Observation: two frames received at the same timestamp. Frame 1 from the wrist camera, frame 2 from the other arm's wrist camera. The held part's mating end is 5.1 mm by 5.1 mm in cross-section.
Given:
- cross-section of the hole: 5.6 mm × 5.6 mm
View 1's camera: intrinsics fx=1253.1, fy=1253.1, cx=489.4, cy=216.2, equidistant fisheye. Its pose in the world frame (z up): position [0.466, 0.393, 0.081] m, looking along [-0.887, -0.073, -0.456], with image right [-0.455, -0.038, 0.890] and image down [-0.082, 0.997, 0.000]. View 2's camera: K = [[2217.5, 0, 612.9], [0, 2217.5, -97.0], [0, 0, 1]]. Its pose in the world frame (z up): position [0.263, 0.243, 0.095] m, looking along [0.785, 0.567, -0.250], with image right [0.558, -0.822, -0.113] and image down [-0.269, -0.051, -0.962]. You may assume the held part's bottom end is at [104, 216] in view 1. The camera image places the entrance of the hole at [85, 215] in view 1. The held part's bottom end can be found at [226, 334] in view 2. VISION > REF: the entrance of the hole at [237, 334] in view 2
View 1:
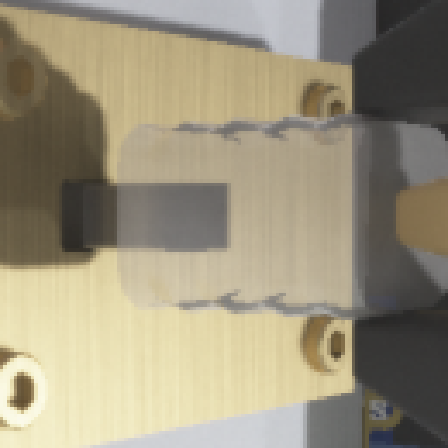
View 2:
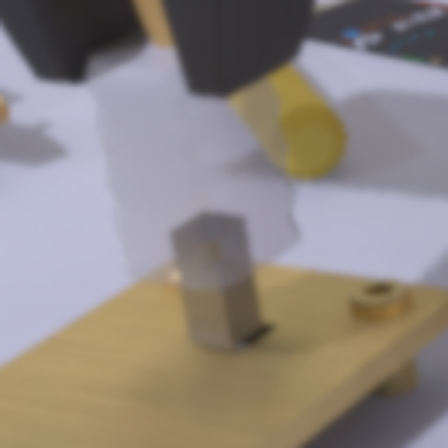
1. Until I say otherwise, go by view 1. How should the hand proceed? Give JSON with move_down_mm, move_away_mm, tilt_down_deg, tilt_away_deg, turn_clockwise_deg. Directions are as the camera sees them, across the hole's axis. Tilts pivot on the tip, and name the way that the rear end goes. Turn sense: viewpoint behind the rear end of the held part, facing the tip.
{"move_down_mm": -0.1, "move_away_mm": -1.4, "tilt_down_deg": 0, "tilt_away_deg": 0, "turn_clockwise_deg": 0}
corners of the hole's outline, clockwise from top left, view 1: [60, 179], [110, 181], [110, 250], [60, 251]
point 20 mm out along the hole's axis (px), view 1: [284, 215]
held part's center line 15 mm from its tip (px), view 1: [249, 216]
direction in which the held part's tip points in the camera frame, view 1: [-0.89, 0.00, 0.46]
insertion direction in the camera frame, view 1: [-0.89, 0.00, 0.46]
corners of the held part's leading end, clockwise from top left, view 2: [187, 342], [222, 319], [265, 325], [230, 349]
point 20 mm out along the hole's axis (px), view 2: [203, 133]
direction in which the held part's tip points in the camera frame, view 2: [0.11, 0.96, 0.25]
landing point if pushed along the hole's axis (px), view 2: [227, 340]
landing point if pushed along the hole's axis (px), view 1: [98, 216]
